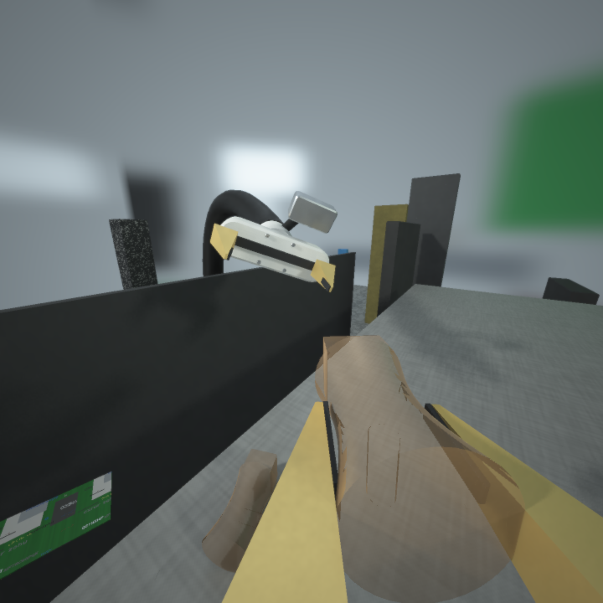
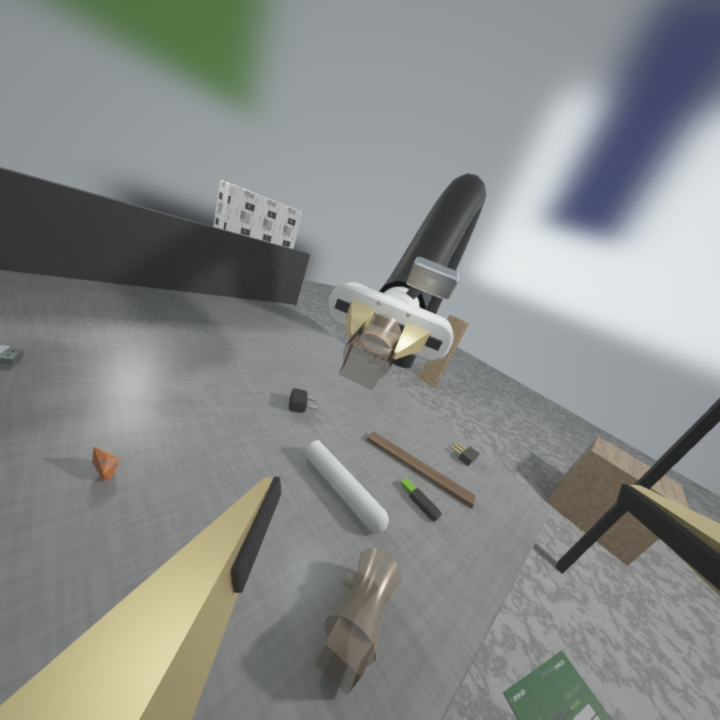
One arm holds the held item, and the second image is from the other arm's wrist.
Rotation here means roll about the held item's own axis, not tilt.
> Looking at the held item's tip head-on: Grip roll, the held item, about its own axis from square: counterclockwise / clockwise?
Clockwise
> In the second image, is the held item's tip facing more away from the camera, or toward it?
Toward
